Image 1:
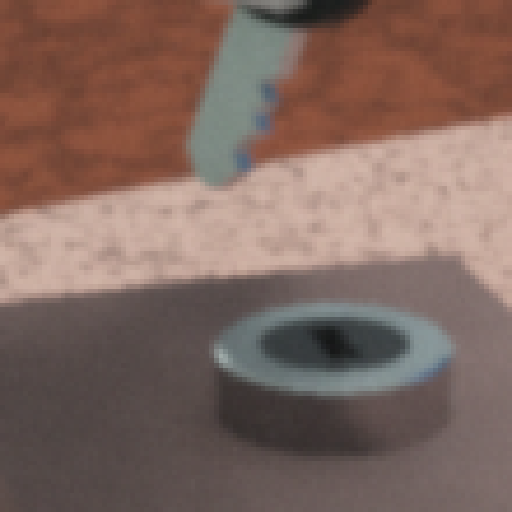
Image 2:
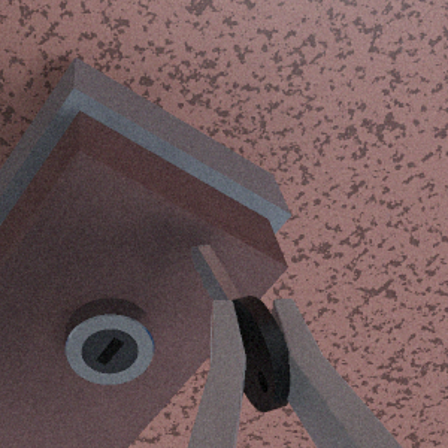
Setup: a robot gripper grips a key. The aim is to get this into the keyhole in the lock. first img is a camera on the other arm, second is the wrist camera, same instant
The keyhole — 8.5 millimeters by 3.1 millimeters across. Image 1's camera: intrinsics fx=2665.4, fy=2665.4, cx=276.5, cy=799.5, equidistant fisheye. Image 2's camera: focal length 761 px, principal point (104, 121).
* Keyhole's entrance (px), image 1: (334, 343)
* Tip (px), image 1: (213, 185)
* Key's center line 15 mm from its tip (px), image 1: (260, 52)
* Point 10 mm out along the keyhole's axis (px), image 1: (334, 242)
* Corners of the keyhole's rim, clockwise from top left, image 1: (304, 329), (336, 325), (364, 357), (332, 361)
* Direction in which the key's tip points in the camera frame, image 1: [-0.33, 0.85, 0.41]
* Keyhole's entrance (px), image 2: (109, 351)
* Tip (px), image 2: (196, 249)
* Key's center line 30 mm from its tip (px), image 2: (258, 357)
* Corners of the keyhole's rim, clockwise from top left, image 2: (114, 337), (124, 342), (105, 365), (95, 360)
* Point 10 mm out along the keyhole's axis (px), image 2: (111, 381)
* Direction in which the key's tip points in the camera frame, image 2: [-0.31, -0.56, 0.77]
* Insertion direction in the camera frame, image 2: [-0.02, -0.42, 0.91]
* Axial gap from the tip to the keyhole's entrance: 4 mm
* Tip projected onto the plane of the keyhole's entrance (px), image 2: (194, 239)
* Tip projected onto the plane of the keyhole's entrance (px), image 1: (214, 220)

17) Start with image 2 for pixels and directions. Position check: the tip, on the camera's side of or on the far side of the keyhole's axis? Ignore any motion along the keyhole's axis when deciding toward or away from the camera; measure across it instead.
Camera's side

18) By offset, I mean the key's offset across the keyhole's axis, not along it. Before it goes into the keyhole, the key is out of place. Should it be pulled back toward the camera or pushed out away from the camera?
Pushed out

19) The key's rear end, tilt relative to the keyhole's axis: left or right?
Right

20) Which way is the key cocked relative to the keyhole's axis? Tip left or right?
Left

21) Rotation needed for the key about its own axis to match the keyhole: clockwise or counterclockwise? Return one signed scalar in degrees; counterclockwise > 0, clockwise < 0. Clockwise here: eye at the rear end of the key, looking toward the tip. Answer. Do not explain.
-34

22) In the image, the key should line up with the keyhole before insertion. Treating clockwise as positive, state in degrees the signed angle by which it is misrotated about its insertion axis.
-34°

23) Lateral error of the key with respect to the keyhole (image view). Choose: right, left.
Right

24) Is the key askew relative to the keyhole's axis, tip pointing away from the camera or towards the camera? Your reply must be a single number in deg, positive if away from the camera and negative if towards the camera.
-14

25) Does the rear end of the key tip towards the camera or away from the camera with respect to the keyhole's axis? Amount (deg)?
Away, 14°
